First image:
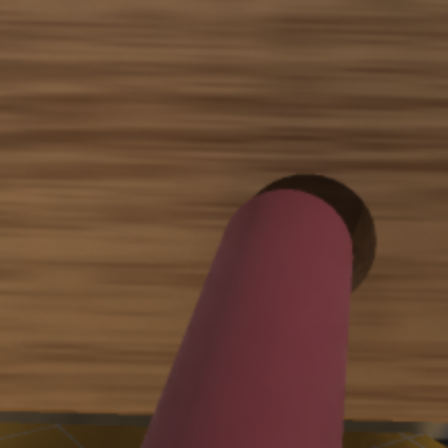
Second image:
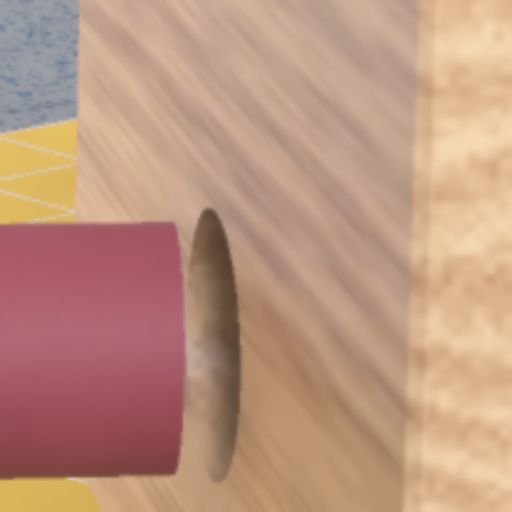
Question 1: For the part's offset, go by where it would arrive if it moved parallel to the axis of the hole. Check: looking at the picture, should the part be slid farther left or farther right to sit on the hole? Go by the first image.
Farther right
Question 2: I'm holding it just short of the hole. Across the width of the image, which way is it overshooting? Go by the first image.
To the left.
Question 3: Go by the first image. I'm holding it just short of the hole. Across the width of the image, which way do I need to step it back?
To the right.
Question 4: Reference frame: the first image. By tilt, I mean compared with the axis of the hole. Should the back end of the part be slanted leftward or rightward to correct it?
It should be slanted rightward.
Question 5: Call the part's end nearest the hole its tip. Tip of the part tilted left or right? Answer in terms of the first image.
Right
